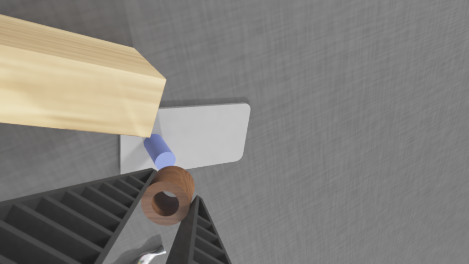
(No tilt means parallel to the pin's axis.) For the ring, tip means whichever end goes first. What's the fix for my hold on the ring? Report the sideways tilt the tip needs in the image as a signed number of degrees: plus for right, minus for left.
-20°

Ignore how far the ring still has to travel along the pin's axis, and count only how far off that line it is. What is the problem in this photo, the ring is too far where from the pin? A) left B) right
A

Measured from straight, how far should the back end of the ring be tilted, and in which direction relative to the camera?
25°, away from the camera

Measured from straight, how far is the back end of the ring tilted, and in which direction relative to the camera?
25°, toward the camera

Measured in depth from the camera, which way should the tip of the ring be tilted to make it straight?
Toward the camera

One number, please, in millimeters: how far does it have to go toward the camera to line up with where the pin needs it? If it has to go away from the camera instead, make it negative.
-1.2 mm

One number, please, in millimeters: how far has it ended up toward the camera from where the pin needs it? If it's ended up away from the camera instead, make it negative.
+1.2 mm

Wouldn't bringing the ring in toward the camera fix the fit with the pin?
No
